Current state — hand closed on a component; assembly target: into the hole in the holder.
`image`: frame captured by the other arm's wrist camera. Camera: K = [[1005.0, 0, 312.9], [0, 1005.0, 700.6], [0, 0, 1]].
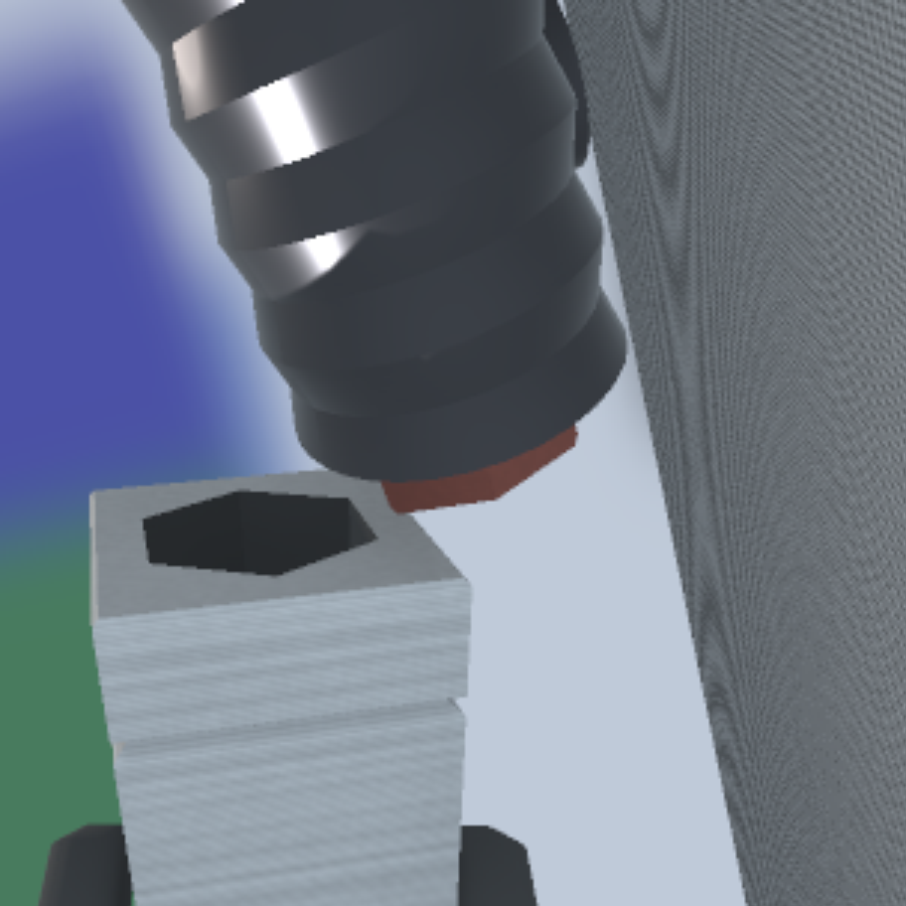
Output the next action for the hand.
Tilt the component's rear end 19° right and 4° farther from the camera, pivoting on its tip. Twist it 8° counterclockwise, as seen from its rear end. Shift the component 15 mm left and 4 mm closer to the camera. Then slide it straight in.
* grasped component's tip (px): [474, 463]
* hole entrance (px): [256, 528]
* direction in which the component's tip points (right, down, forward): [0.36, 0.78, 0.51]
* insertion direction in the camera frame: [0.03, 0.87, 0.50]
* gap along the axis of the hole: 3 mm
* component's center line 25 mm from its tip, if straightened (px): [495, 12]
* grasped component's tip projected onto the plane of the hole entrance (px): [472, 505]
